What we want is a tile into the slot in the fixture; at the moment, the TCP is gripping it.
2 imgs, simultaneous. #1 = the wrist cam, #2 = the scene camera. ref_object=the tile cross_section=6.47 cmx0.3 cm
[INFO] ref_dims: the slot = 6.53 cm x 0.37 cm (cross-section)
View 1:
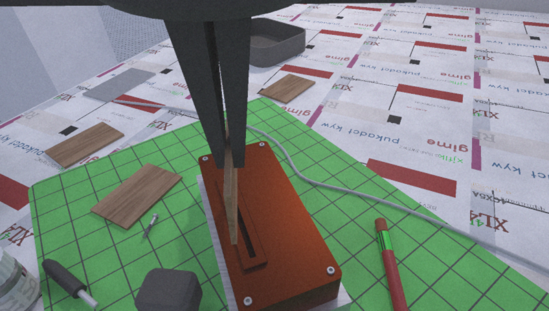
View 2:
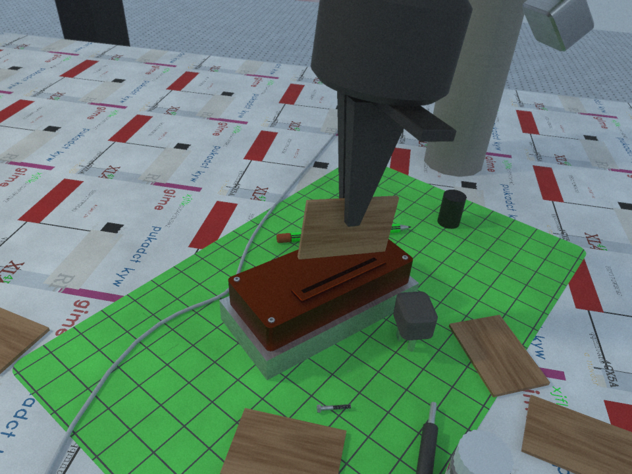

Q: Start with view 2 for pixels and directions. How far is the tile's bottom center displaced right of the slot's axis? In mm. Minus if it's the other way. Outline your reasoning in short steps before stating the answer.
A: Bottom at (342, 254), slot at (340, 274)
Gap along the axis ≈ 18.3 mm
Pushed straight in, it lands at (340, 274)
Its miss has a component of 0.1 px left
Scale that way ≈ 1.42 px/mm
Offset = 0.1 / 1.42 = 0.1 mm
So: -0.1
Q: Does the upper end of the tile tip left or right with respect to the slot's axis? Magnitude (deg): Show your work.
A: Bottom at (342, 254)
20 mm back along its center line: (347, 229)
If it were straight, that would be at (344, 230)
The difference has a component of 2.7 px right
At about 1.52 px/mm, that's 2.7 / 1.52 = 1.8 mm
Its upper end leans asin(1.8 / 20) = 5° that way, so its bottom points left
So: 5 degrees right
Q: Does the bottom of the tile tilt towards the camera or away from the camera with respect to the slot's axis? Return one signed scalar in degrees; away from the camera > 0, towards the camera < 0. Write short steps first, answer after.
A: If it were straight, the tile would be seen about 51° from end-on
It's seen about 57° from end-on
Its upper end leans 57 - 51 = 6° away from the camera, so its bottom points towards the camera
So: -6
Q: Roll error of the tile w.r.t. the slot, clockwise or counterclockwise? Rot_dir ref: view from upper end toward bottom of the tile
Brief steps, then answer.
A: Across its bottom, its midline runs from (298, 258) to (384, 250)
Matched to the slot, that would run from (304, 265) to (377, 243)
So it's rolled about 15° clockwise
So: Clockwise
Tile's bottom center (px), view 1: (234, 193)
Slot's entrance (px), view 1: (237, 213)
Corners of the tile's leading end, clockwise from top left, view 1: (232, 153), (237, 153), (237, 244), (231, 244)
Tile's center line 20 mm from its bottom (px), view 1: (232, 171)
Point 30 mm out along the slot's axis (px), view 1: (232, 179)
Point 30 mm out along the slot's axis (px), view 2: (344, 240)
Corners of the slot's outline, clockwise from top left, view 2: (300, 290), (374, 257), (377, 259), (303, 293)
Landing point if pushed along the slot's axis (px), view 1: (238, 213)
